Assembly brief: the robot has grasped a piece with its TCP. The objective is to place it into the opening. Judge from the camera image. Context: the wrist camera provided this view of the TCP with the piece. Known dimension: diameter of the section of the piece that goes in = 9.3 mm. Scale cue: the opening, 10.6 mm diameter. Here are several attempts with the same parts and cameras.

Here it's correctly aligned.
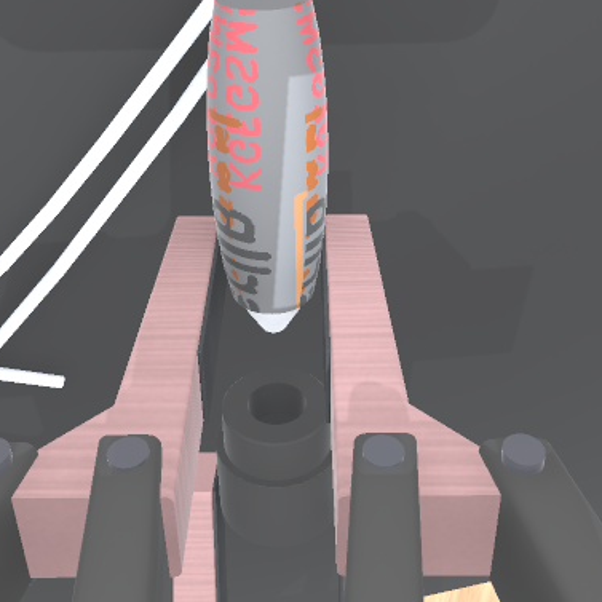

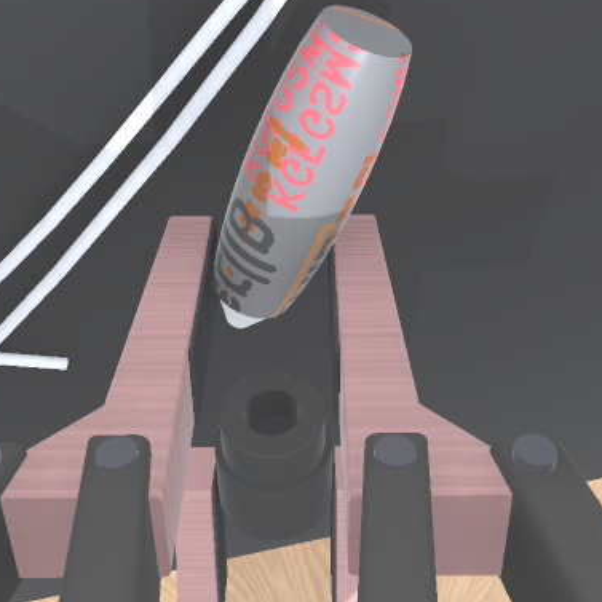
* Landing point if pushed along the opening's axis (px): [244, 411]
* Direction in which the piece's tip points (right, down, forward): [-0.34, 0.78, 0.52]

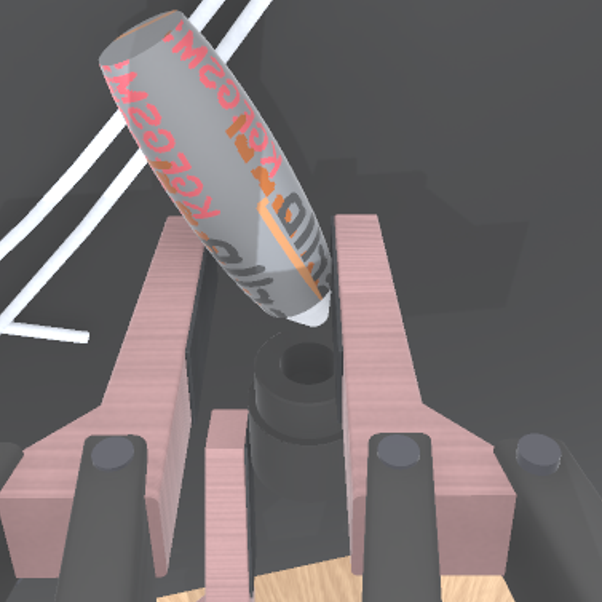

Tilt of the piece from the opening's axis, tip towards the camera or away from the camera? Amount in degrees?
1° away
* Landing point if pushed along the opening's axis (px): [317, 370]
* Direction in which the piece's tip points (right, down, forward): [0.44, 0.76, 0.47]

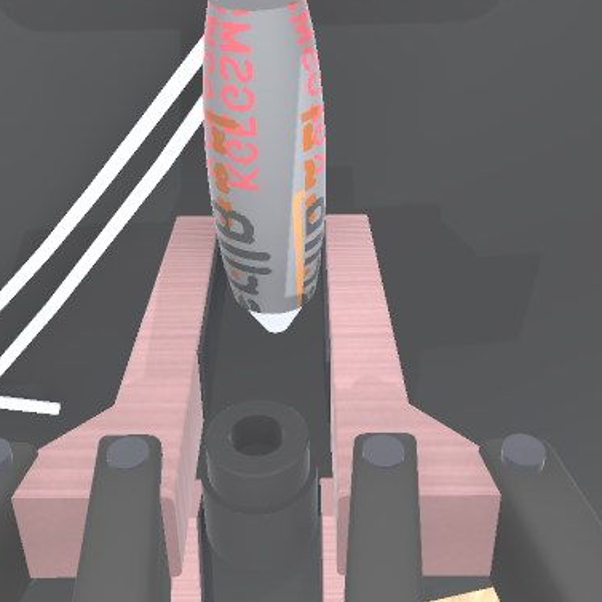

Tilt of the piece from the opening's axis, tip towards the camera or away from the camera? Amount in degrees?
0°
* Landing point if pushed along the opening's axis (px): [281, 452]
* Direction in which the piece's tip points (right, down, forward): [0.04, 0.88, 0.46]

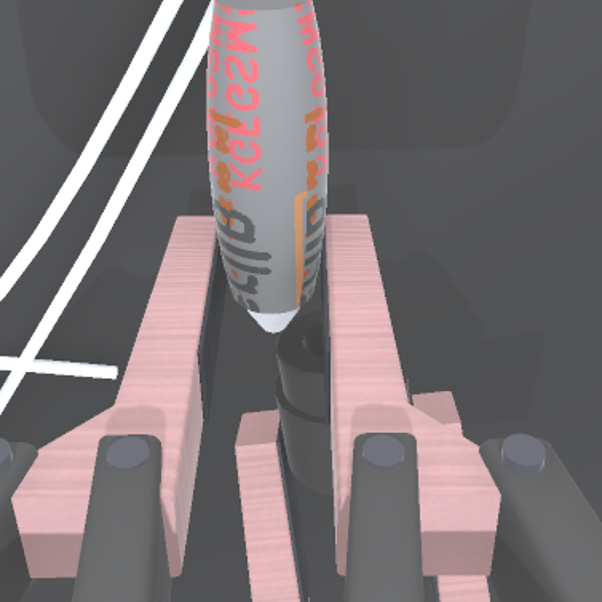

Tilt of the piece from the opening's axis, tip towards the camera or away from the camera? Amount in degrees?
5° away
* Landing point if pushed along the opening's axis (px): [276, 336]
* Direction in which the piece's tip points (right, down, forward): [0.01, 0.89, 0.46]

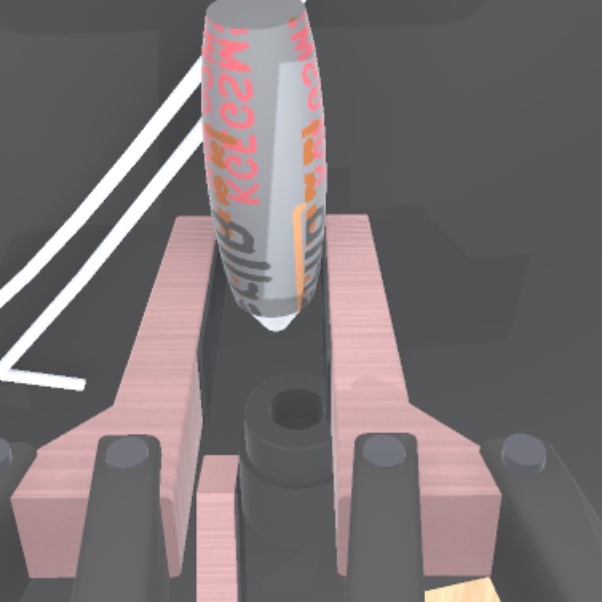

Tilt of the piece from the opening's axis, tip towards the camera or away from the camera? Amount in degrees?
5° away
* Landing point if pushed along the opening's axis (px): [279, 416]
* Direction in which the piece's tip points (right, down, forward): [0.04, 0.84, 0.54]
